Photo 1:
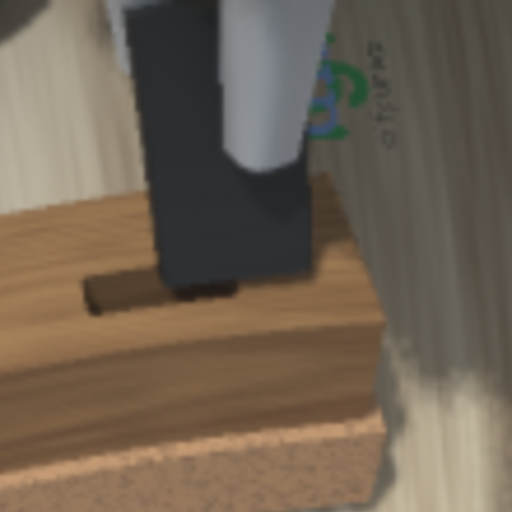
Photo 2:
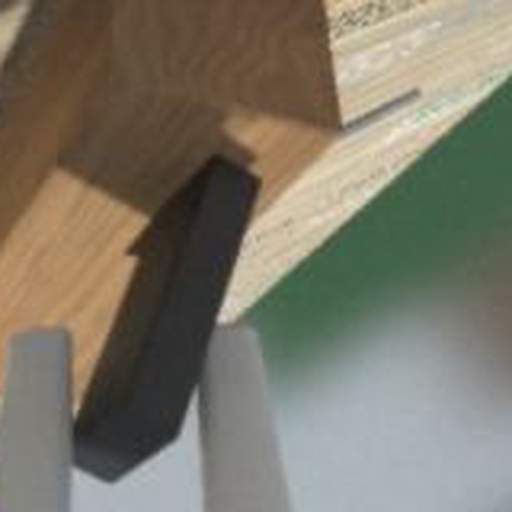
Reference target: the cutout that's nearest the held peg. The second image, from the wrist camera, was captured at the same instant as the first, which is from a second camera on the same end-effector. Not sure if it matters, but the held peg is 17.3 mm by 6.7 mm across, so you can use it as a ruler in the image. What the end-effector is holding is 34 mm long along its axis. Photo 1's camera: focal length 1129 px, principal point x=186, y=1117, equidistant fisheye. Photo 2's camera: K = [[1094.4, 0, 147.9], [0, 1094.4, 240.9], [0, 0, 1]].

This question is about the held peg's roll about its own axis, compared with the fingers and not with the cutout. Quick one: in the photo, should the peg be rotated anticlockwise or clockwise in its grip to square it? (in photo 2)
It should be rotated anticlockwise in its grip.
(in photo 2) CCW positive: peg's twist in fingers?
-26°
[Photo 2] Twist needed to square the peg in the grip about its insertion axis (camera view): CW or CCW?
CCW
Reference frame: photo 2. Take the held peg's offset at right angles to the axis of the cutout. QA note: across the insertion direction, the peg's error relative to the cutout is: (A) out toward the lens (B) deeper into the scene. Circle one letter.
A
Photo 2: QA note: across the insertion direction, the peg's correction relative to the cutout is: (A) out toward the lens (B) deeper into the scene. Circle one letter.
B
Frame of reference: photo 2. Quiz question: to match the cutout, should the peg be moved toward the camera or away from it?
Away from it
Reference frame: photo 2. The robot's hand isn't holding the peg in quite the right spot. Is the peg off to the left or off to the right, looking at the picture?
It's off to the right.
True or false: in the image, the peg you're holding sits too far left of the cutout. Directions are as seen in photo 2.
False
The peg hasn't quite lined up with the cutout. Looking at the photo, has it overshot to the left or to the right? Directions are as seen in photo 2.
It has overshot to the right.
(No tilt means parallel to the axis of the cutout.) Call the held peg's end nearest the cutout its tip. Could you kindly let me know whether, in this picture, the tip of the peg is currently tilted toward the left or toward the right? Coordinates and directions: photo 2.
The tip is tilted toward the right.
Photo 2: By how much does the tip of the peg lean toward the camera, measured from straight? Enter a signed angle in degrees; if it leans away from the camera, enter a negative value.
-9°
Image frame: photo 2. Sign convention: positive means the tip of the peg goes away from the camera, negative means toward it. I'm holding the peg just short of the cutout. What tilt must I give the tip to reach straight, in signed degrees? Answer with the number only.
-9
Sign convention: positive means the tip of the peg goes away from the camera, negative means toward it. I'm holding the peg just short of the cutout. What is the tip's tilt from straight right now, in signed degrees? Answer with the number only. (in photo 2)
9
